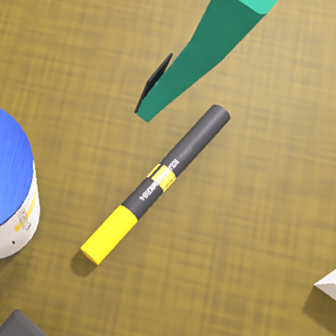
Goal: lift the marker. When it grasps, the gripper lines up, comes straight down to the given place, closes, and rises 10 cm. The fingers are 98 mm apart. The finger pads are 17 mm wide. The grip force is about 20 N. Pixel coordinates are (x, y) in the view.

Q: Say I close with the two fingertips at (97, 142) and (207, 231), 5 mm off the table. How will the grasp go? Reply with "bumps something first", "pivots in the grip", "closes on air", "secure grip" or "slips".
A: secure grip
